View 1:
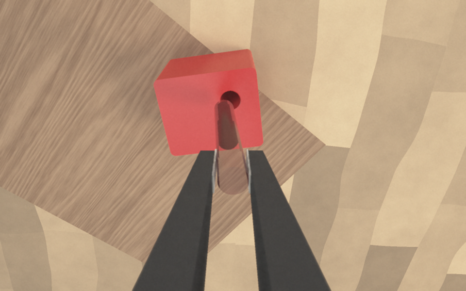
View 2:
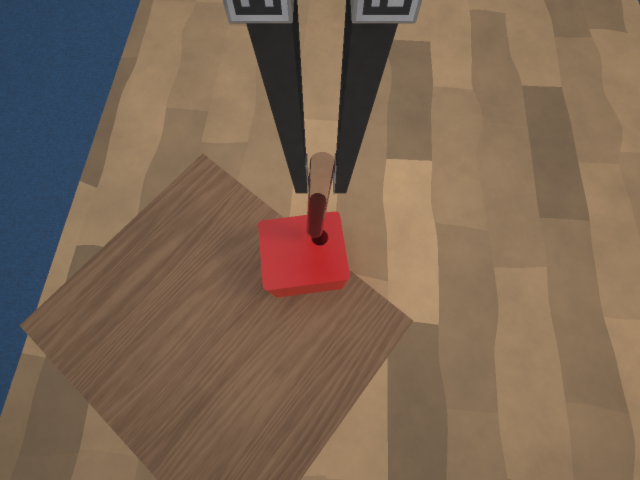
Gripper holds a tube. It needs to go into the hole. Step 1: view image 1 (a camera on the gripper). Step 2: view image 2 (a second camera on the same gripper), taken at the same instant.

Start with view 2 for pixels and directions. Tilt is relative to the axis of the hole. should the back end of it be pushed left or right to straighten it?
left

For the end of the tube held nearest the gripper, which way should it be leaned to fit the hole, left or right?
left

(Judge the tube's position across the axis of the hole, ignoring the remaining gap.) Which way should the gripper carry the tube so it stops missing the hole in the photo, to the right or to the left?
It should carry it to the right.

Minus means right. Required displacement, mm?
-4.4 mm

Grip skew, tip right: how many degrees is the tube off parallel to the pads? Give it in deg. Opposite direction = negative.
-4

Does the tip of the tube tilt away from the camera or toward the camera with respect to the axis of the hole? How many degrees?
toward, 3°
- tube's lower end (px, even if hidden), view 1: (223, 108)
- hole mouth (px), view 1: (230, 100)
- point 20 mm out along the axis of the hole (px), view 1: (230, 110)
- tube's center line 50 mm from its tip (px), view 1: (227, 136)
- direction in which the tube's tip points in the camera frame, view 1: [-0.06, -0.41, 0.91]
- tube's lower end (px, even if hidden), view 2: (314, 230)
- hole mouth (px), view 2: (319, 237)
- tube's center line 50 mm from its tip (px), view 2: (317, 204)
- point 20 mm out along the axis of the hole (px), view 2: (319, 230)
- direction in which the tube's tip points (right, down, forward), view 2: [-0.06, 0.34, 0.94]
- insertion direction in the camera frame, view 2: [0.00, 0.28, 0.96]
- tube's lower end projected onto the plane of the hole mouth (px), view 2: (314, 236)
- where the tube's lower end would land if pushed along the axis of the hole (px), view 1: (224, 100)
